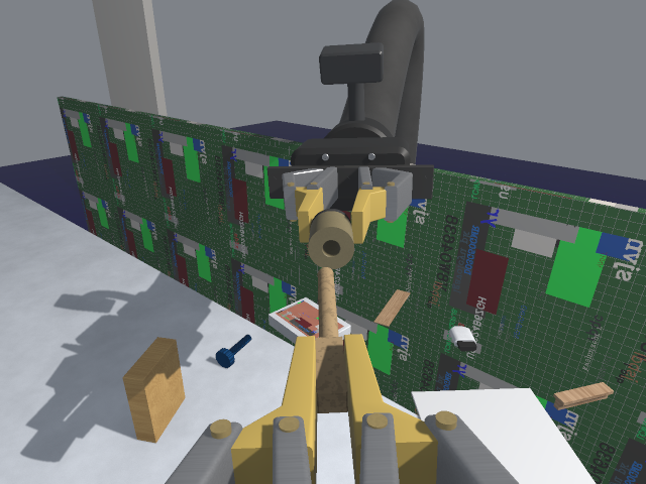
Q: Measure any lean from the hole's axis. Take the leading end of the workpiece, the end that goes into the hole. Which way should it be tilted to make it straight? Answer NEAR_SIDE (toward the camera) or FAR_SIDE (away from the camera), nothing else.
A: FAR_SIDE
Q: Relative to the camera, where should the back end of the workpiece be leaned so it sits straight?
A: Toward the camera
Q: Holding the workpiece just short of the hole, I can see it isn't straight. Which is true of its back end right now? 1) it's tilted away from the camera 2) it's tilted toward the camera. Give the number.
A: 1
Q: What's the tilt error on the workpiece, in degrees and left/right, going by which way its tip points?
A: 2.4° left
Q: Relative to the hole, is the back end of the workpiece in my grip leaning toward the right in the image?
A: Yes
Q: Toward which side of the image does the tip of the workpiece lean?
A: Left
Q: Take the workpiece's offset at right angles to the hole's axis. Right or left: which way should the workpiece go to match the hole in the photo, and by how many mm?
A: Right, 2.5 mm
